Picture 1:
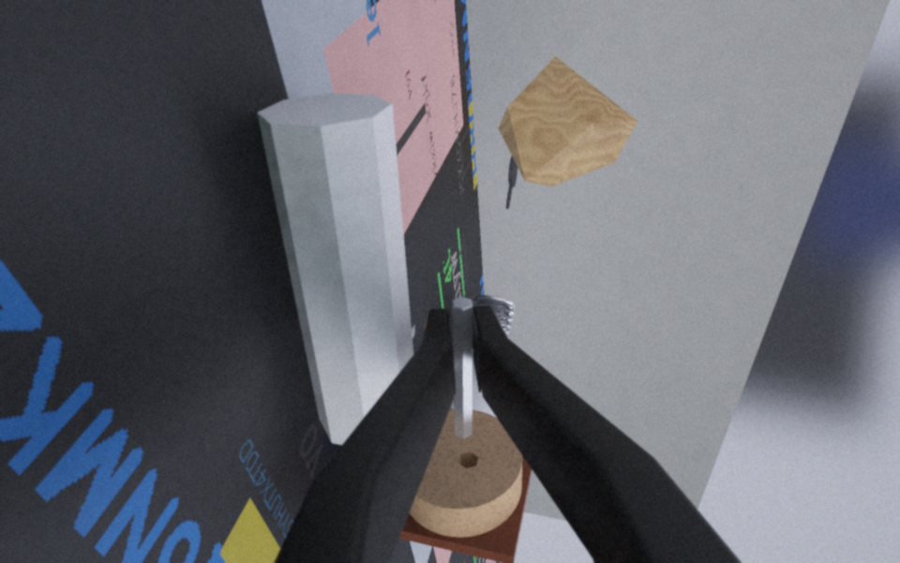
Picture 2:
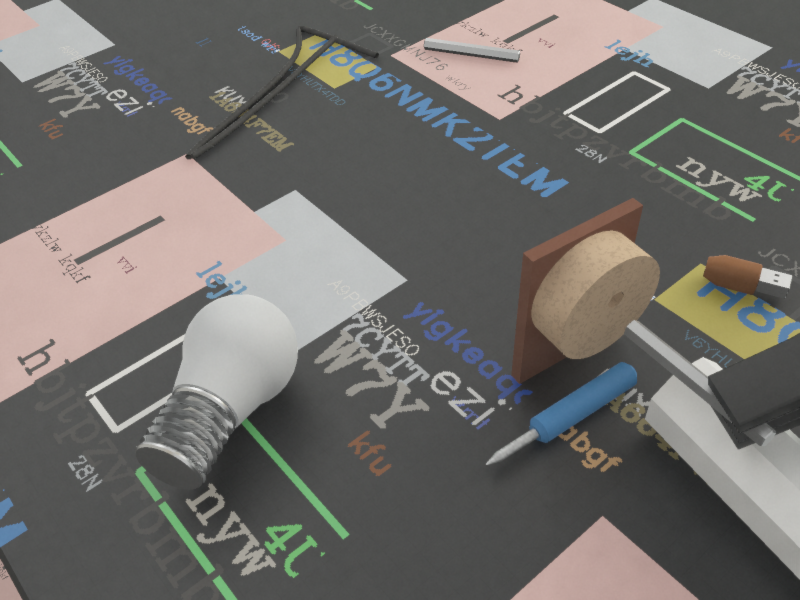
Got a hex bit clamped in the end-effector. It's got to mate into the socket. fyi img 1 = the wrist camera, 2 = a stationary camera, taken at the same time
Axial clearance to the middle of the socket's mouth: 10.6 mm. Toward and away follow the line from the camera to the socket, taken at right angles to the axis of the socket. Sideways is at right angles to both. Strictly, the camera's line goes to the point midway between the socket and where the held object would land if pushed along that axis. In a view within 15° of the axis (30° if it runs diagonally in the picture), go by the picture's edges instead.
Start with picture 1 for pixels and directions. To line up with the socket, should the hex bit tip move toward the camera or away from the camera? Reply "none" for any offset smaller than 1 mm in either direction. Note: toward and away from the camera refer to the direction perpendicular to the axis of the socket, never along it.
toward
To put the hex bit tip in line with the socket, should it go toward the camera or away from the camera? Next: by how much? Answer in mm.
3 mm toward
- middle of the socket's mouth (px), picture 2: [616, 299]
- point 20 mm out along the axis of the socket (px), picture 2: [658, 336]
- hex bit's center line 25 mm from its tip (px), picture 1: [462, 380]
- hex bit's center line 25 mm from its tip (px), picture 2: [686, 372]
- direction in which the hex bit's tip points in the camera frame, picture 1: [0.02, 0.82, 0.57]
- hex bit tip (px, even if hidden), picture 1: [463, 432]
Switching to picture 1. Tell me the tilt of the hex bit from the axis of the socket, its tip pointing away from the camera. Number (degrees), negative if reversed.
+1.4
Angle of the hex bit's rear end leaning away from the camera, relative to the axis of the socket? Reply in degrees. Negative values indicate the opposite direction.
-1.4
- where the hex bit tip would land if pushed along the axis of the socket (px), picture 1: [464, 452]
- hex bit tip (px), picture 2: [630, 326]
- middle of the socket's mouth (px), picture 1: [468, 460]
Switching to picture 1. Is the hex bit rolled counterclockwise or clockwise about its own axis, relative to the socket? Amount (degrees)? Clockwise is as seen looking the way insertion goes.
18.3 degrees counterclockwise
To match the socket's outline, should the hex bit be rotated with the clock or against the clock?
with
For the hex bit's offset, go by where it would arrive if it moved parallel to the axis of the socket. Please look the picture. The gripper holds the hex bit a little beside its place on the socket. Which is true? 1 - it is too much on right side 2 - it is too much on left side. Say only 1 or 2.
2
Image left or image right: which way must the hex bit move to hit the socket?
Image right
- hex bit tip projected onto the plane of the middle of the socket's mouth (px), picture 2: [608, 308]
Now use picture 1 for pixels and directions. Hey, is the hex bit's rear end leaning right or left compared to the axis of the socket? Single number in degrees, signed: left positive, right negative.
-1.7
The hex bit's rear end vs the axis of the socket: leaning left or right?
right
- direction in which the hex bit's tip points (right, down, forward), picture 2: [-0.55, -0.57, 0.62]
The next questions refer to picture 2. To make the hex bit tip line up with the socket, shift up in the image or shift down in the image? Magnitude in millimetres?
4 mm up
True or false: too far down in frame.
True
